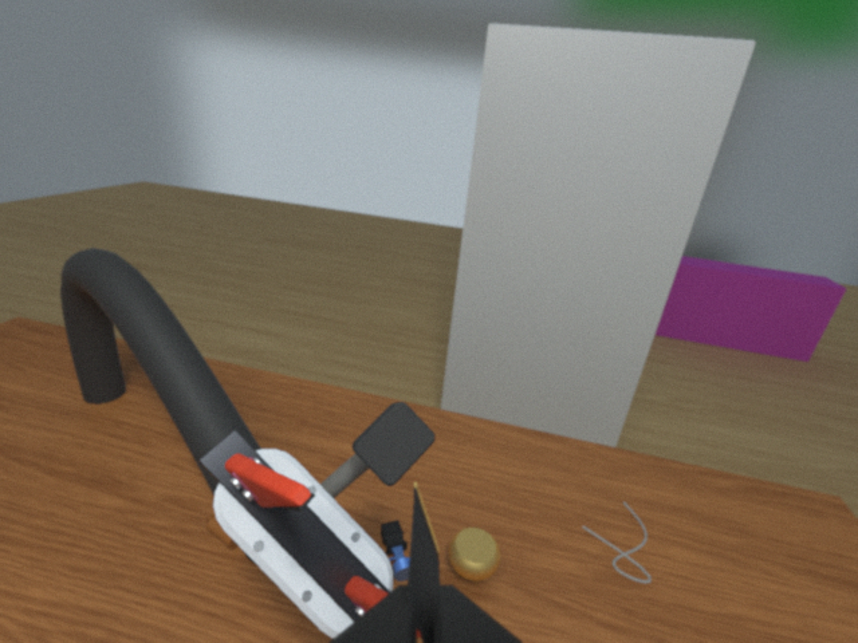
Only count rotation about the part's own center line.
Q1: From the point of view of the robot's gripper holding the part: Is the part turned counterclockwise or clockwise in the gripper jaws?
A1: counterclockwise

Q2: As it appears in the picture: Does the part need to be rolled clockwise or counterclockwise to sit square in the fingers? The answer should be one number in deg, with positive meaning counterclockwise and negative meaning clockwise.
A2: -19

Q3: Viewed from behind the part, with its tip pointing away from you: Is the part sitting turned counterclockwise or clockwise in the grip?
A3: counterclockwise

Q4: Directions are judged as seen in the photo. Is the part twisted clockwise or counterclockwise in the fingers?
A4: counterclockwise
